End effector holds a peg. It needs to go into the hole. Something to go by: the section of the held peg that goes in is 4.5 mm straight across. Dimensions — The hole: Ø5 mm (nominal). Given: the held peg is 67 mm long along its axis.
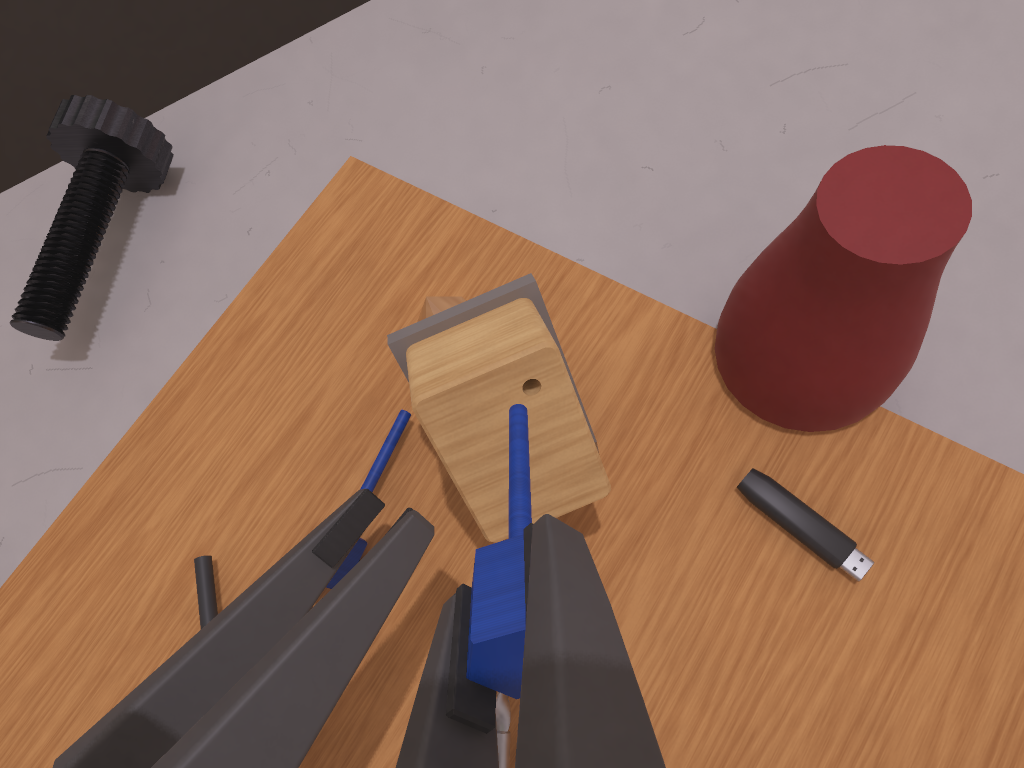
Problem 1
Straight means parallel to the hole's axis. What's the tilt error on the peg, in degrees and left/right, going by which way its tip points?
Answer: 11.2° right
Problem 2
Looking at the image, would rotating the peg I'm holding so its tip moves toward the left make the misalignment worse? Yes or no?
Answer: No
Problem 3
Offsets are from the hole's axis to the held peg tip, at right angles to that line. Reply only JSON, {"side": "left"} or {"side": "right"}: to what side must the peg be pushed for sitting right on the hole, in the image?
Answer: {"side": "right"}
